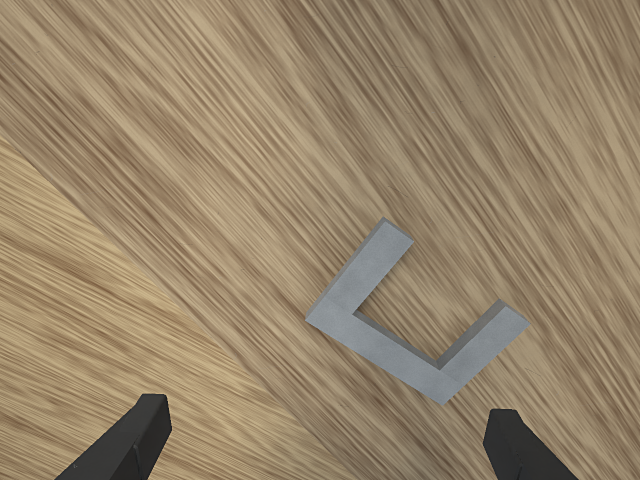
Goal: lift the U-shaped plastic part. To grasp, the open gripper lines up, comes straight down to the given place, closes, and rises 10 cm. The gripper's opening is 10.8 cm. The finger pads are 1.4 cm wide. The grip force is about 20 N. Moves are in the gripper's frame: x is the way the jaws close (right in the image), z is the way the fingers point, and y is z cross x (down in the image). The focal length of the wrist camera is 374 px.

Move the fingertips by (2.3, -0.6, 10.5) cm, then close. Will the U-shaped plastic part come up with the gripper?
No.

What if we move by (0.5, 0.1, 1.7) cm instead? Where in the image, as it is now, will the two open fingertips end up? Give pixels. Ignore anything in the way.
(200, 381) and (481, 393)

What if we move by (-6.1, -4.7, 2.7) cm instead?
(24, 253) and (311, 262)

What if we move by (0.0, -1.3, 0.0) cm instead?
(165, 383) and (492, 397)

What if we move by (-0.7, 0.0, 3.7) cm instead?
(190, 346) and (438, 356)
